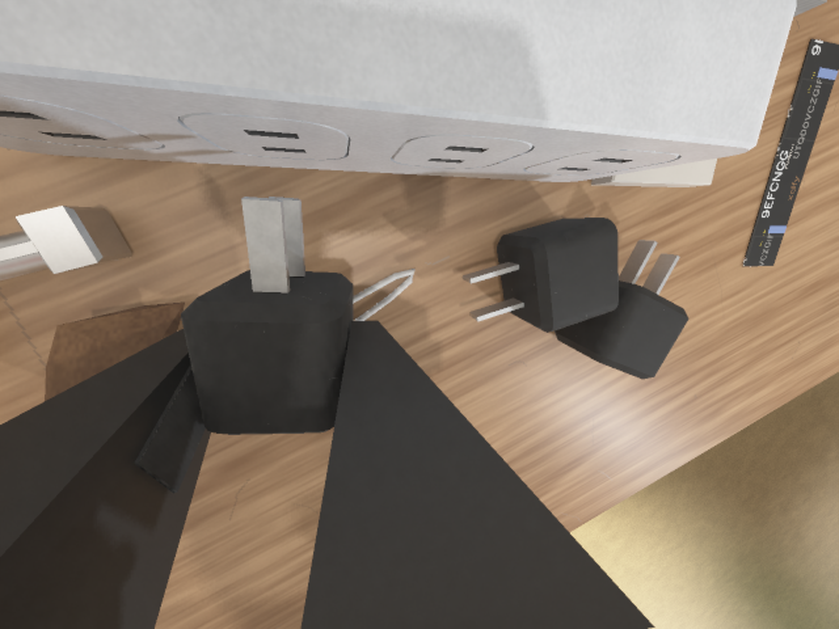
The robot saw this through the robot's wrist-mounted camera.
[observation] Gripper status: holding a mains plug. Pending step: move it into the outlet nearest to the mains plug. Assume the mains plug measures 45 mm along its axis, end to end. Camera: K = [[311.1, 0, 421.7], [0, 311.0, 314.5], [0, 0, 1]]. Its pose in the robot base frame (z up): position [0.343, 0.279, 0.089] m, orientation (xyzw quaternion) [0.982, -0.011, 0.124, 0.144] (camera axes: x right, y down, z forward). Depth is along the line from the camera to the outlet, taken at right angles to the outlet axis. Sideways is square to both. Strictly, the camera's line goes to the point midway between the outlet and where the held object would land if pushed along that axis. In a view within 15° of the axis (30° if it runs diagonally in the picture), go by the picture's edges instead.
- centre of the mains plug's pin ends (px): (274, 197)
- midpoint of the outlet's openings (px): (279, 143)
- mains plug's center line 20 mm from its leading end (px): (283, 297)
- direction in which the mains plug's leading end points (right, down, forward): [0.07, -0.93, -0.35]
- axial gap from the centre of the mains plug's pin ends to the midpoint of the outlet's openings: 10 mm
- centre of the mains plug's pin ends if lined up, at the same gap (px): (285, 198)
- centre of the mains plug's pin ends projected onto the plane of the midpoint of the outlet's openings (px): (267, 139)

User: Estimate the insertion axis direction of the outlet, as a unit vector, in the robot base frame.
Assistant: [0.00, 1.00, 0.00]

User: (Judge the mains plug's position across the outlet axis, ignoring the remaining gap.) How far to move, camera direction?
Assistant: 2 mm away from the camera.

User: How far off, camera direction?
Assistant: 2 mm too close to the camera.

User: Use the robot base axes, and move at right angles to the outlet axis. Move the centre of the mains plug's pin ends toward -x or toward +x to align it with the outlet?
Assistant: +x

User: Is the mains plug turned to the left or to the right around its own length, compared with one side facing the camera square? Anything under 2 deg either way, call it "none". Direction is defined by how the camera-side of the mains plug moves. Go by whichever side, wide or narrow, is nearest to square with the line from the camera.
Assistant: left

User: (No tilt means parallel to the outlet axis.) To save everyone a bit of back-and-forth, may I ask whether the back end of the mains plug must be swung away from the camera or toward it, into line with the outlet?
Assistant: Toward

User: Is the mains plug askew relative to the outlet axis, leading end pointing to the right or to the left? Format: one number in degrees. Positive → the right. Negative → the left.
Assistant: 1

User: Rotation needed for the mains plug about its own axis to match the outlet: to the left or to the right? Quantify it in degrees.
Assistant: 8 deg right

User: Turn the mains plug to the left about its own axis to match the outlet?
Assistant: no

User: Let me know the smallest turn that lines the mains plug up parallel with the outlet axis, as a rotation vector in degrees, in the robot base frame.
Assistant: [-5, 0, 2]

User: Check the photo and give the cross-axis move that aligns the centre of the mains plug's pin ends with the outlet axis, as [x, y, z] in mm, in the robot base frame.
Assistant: [1.5, 0.0, -2.5]
